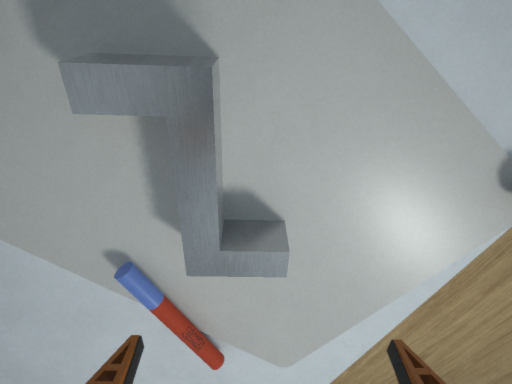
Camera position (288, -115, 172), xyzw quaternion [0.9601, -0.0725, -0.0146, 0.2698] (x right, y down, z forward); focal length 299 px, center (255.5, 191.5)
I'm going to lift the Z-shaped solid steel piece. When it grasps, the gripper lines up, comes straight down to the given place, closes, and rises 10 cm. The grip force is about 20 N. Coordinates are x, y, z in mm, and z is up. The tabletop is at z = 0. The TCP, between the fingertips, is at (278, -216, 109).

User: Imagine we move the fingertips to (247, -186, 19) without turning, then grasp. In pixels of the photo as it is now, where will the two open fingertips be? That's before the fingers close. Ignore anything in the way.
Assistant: (122, 164) and (277, 170)

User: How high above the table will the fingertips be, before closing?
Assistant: 19 mm

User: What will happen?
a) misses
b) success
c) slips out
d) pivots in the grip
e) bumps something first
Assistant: b
